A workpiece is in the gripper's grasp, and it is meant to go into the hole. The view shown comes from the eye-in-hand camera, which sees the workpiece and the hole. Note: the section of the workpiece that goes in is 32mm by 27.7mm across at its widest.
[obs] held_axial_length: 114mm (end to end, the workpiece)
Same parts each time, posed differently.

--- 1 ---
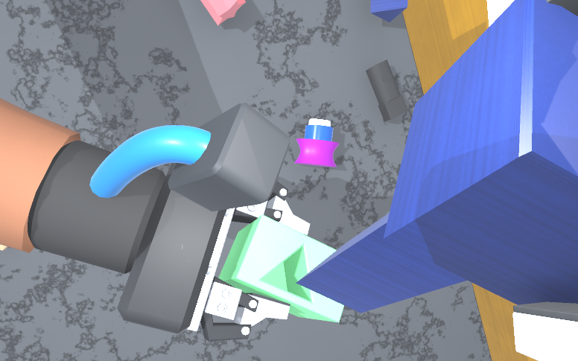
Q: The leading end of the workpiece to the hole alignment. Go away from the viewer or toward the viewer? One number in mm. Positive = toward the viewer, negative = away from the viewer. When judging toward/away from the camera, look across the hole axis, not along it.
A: -1
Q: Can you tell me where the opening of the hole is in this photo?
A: (293, 275)
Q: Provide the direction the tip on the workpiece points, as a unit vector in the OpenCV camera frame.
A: [-0.29, 0.37, 0.88]

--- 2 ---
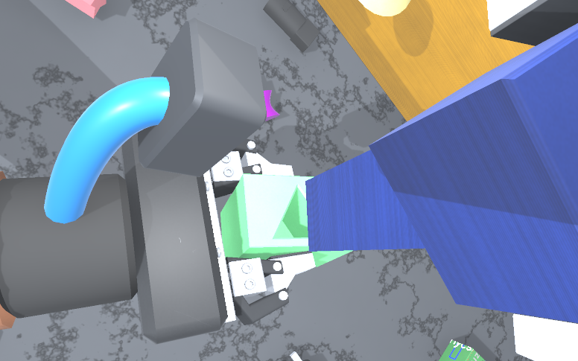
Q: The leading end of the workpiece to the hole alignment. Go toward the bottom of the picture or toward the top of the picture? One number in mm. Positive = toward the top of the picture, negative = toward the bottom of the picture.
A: 7
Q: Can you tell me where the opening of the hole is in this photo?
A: (302, 219)
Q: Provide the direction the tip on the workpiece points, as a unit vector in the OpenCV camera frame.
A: [-0.32, 0.08, 0.94]

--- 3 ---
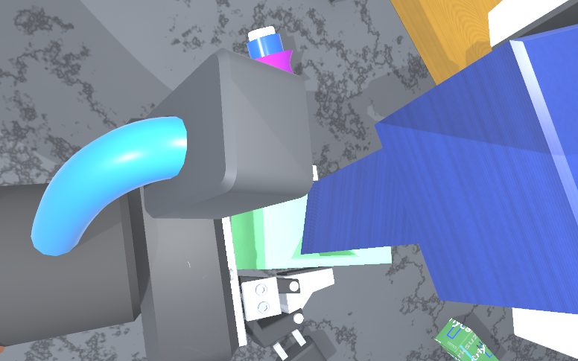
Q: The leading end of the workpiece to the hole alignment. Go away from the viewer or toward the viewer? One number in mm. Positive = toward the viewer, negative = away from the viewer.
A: -2
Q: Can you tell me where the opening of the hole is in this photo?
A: (325, 235)
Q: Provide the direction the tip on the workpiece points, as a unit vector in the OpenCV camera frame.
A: [-0.34, 0.12, 0.93]

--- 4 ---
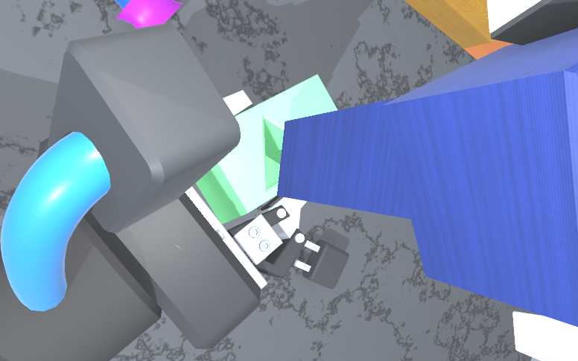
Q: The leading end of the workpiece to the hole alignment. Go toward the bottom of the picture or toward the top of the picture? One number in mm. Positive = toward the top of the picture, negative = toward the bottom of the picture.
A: 6
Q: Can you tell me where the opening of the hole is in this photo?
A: (285, 153)
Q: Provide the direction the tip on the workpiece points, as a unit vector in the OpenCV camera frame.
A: [-0.46, -0.15, 0.88]
